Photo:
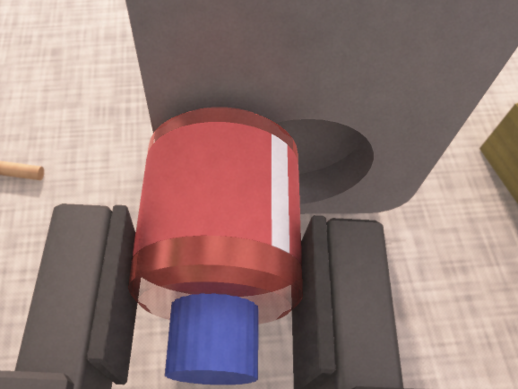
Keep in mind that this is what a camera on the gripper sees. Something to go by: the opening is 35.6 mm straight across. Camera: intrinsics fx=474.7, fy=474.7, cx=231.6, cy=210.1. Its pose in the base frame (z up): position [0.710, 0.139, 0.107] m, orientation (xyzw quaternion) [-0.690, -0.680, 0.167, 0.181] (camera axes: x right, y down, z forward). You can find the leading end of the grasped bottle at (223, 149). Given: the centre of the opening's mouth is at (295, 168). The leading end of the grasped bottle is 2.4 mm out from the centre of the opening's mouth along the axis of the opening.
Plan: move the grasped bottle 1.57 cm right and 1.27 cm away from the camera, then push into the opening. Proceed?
No. Swing the grasped bottle's back end 3.1° right, pivoting on its leading end. Then make that move, and push it straight in.

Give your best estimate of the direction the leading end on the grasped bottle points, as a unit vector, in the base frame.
[-1.00, 0.05, 0.01]

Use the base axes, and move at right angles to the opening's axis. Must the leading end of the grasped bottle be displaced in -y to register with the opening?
no

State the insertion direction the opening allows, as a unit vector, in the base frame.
[-1.00, 0.00, 0.00]
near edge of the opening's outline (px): (298, 119)
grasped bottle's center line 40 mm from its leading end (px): (213, 340)
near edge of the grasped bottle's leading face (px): (215, 107)
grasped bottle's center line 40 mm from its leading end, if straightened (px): (225, 340)
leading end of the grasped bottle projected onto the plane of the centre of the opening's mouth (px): (223, 139)
